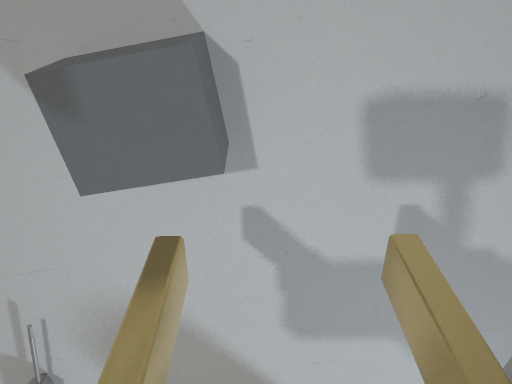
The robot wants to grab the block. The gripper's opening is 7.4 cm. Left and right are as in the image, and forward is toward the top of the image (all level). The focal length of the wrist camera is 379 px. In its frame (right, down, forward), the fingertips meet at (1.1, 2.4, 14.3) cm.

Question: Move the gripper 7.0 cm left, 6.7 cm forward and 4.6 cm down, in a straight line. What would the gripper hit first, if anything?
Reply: The block

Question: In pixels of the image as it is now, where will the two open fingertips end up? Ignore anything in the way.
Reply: (14, 50) and (200, 47)

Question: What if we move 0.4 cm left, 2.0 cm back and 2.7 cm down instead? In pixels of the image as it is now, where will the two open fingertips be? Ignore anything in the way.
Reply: (192, 254) and (351, 253)

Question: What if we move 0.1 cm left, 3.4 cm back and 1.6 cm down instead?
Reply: (197, 294) and (359, 293)

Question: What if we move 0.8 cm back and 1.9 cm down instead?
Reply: (195, 243) and (367, 242)

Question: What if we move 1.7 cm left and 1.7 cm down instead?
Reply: (153, 231) and (331, 230)

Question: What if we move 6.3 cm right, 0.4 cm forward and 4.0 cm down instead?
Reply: (336, 194) and (495, 193)

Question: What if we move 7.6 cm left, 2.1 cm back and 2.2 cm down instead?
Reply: (31, 262) and (193, 260)

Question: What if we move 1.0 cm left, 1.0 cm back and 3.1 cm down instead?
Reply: (178, 232) and (337, 230)

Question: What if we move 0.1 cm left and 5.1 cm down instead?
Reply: (201, 192) and (352, 190)
